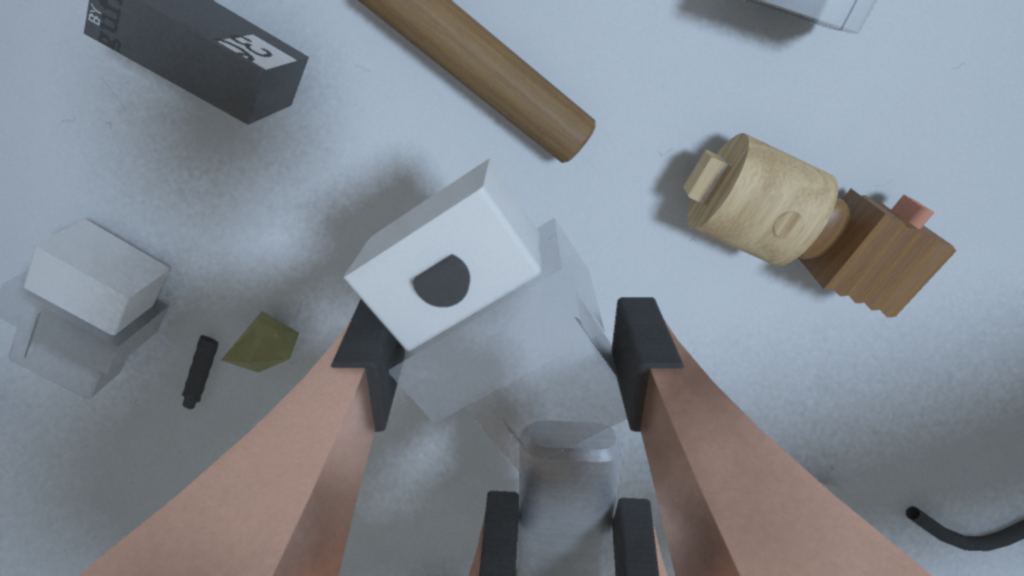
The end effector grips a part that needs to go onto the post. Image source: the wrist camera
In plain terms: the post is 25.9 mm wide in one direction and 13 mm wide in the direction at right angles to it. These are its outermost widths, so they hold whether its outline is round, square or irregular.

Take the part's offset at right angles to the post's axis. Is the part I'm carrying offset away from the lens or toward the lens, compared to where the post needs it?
It's offset toward the lens.
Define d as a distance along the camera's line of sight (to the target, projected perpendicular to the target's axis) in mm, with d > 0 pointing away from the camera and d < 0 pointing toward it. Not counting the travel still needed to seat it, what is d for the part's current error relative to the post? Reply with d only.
-5.3
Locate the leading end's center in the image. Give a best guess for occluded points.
(574, 417)
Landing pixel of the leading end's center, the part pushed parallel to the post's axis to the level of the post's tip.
(571, 450)
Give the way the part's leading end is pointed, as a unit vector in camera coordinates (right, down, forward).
[0.55, 0.76, 0.35]
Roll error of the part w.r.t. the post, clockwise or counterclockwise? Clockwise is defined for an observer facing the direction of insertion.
Counterclockwise
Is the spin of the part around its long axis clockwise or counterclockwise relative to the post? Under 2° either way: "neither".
Counterclockwise
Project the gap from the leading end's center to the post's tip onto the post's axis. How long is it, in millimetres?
10.8 mm
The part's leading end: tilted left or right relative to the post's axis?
Right
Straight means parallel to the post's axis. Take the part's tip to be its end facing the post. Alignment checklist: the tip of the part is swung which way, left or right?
right
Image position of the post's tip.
(571, 434)
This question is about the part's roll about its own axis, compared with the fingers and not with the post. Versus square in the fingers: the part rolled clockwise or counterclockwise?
Clockwise
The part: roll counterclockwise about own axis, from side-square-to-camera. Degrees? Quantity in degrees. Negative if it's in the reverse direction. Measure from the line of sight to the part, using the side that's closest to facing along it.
-19
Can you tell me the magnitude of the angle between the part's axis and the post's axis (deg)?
34°
